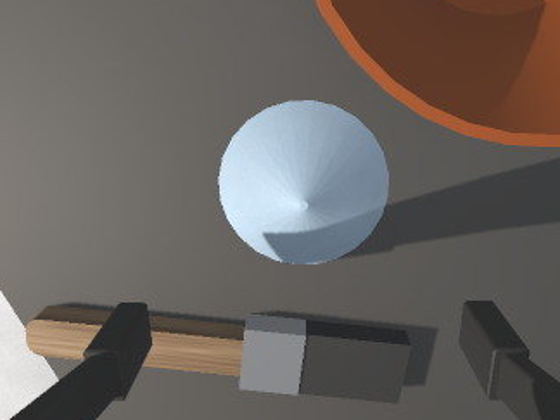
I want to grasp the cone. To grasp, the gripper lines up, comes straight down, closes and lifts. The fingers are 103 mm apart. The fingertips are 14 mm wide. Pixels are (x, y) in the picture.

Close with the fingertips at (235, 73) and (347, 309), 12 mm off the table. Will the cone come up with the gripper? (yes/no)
no
